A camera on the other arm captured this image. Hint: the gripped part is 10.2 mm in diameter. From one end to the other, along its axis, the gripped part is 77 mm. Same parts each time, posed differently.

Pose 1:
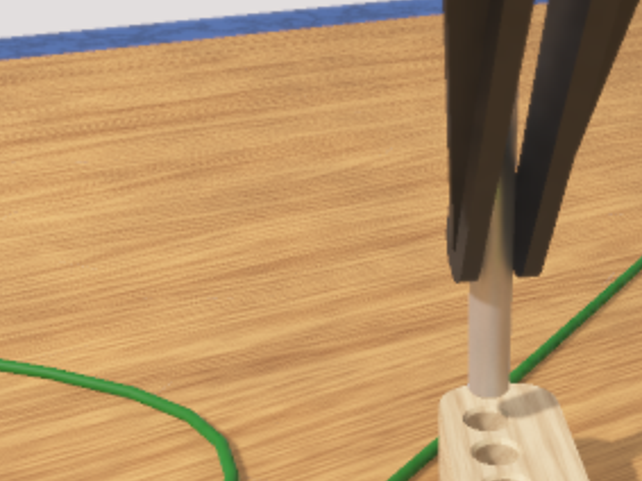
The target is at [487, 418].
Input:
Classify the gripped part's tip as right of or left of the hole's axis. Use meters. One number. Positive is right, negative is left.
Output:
0.000
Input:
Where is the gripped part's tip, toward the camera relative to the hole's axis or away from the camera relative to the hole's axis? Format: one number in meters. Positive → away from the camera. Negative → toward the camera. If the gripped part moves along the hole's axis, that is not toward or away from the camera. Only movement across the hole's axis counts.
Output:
0.000
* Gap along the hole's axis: 0.008 m

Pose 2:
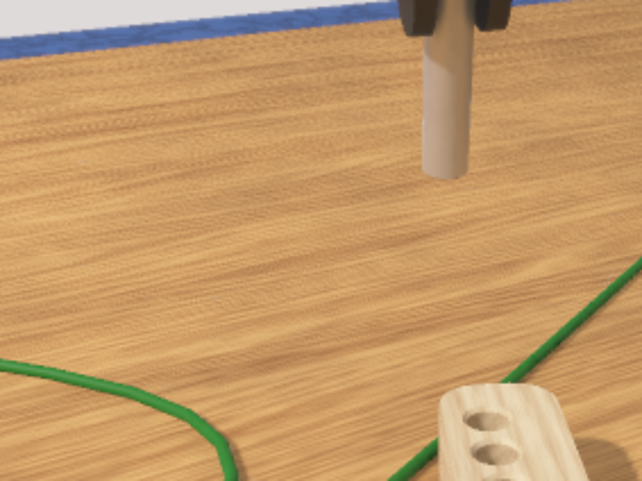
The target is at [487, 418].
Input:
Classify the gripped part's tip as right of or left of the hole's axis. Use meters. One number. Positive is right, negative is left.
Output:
-0.011
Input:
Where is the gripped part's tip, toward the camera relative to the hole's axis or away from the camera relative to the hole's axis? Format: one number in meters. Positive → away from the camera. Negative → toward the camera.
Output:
-0.003
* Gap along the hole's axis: 0.064 m

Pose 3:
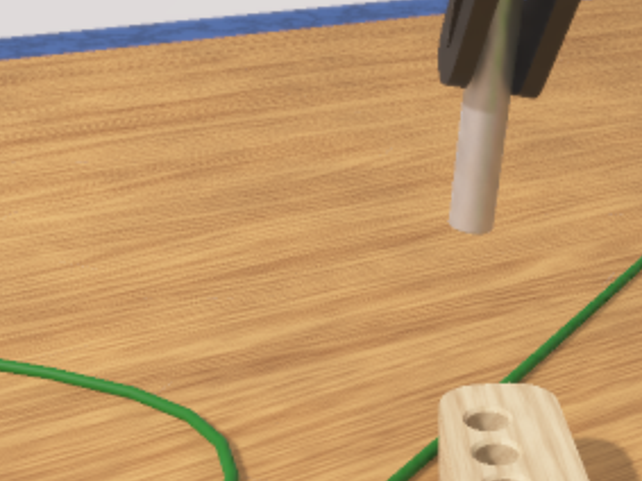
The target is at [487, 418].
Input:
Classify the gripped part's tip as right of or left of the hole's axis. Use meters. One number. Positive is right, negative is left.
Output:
-0.005
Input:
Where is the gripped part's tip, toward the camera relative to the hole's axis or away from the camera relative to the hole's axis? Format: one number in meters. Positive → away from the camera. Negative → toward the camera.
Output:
-0.001
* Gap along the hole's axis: 0.051 m

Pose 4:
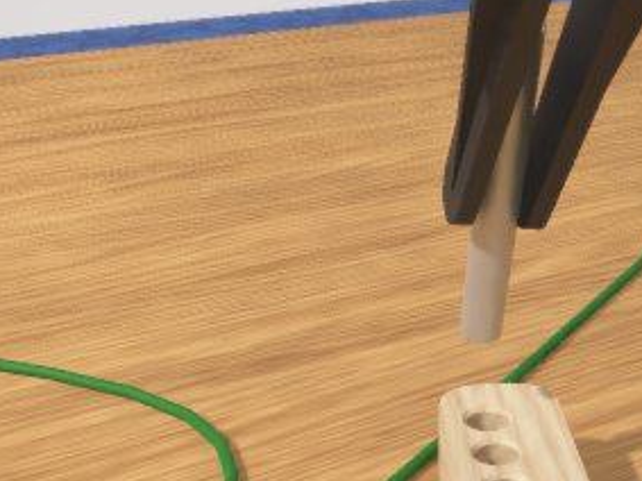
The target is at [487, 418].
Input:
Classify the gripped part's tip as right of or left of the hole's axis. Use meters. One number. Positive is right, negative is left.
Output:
-0.002
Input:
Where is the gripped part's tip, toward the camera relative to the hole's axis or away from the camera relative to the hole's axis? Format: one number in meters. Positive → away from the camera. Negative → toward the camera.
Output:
0.001
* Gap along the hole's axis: 0.023 m

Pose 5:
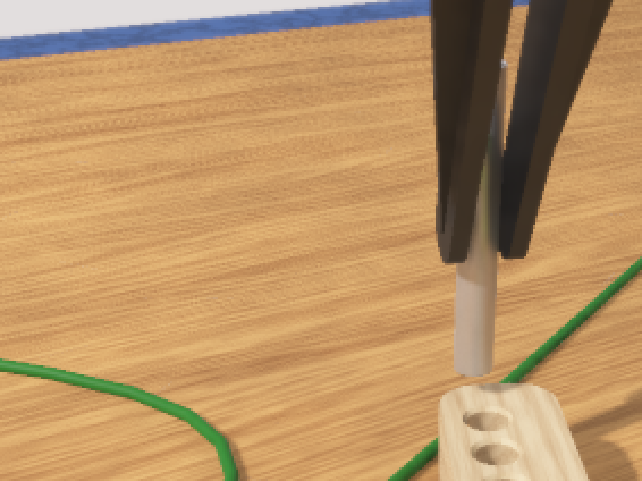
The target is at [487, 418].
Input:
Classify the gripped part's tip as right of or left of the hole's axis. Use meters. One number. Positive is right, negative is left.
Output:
-0.004
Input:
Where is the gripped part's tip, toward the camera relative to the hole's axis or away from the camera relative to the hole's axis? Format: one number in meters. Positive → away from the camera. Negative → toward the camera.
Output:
0.014
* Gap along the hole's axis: 0.006 m

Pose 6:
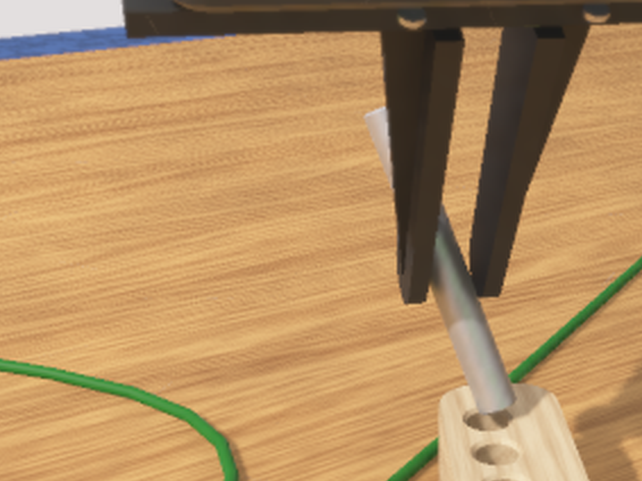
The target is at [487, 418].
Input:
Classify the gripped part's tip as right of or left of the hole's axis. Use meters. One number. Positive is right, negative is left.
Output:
0.003
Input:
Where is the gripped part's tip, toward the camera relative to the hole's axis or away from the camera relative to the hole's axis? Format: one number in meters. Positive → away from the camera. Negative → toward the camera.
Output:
0.002
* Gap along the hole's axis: 0.002 m

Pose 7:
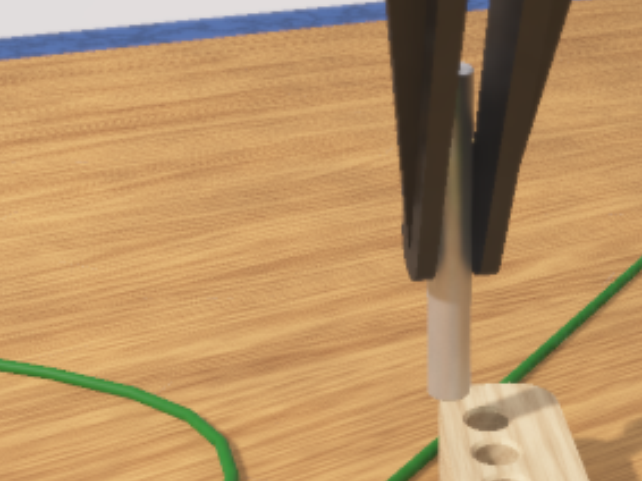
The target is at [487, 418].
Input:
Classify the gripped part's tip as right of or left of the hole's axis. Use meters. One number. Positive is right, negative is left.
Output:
-0.010
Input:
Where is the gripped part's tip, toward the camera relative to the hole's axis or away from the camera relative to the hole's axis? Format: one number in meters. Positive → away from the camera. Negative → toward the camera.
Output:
-0.006
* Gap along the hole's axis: 0.010 m
